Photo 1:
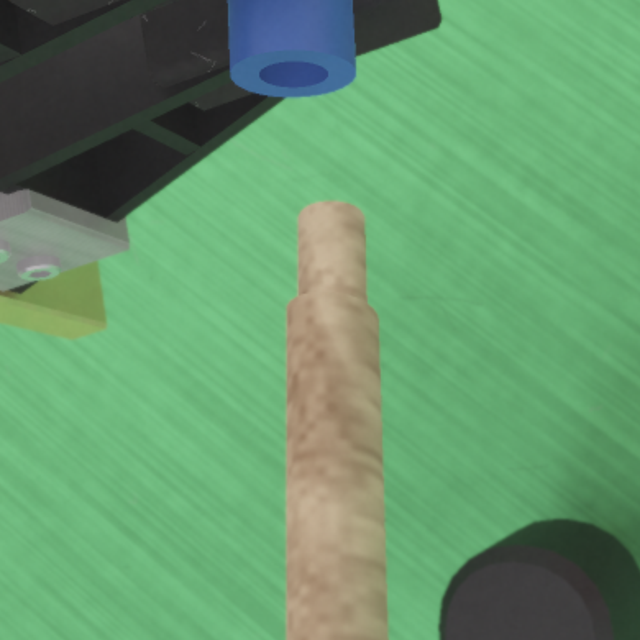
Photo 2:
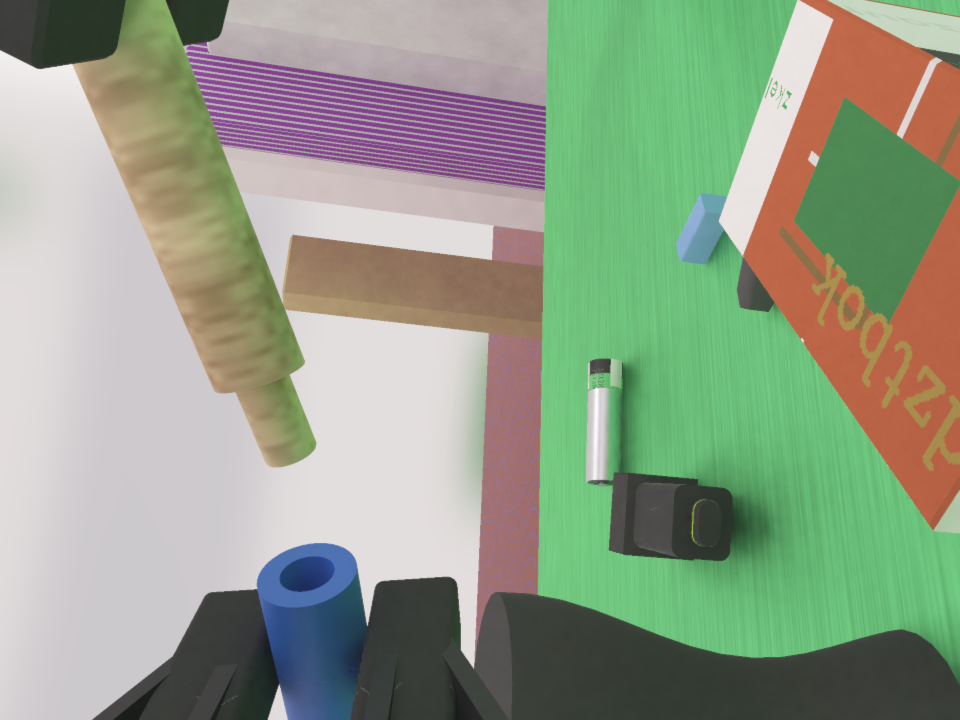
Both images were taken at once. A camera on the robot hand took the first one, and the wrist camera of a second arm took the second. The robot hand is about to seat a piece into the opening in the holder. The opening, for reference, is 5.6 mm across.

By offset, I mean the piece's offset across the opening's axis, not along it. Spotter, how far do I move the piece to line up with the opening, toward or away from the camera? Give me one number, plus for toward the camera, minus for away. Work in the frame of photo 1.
-1.1 mm
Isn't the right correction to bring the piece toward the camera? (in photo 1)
No
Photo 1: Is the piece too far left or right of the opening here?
right
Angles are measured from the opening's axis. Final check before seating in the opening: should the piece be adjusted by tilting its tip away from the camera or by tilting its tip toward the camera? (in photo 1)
It should be adjusted by tilting its tip 12.0° toward the camera.
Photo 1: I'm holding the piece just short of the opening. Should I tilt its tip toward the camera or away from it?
Toward the camera.
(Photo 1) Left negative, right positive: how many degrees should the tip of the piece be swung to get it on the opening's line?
-1.8°
